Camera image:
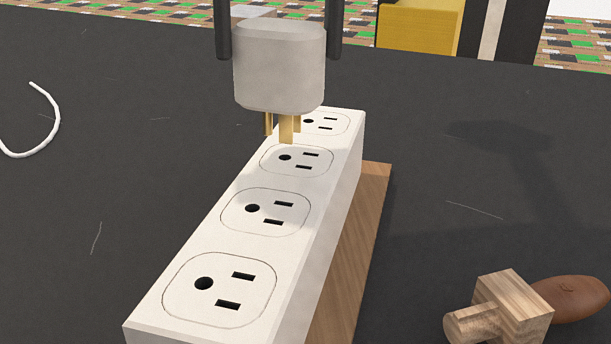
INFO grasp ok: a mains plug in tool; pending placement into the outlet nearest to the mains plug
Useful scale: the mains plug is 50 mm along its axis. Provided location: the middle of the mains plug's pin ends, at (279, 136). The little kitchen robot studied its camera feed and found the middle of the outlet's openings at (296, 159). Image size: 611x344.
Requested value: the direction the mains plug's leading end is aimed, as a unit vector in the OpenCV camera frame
[-0.02, 0.87, 0.50]
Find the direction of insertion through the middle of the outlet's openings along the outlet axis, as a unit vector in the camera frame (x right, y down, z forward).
[-0.01, 0.86, 0.51]
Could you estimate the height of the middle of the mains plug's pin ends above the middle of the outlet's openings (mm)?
11.2
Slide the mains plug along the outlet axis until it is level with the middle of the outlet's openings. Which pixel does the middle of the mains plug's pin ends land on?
(280, 157)
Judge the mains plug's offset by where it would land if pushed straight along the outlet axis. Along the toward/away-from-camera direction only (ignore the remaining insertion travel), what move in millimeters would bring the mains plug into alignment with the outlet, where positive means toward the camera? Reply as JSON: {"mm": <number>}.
{"mm": 1.8}
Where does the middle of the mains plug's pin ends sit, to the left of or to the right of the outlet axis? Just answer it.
Left
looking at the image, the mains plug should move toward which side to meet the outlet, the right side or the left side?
the right side
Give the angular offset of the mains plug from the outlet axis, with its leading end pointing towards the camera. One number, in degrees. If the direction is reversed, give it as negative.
0.9
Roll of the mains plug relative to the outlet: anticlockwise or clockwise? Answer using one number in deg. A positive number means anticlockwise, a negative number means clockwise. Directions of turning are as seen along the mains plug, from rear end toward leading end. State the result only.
-1.1
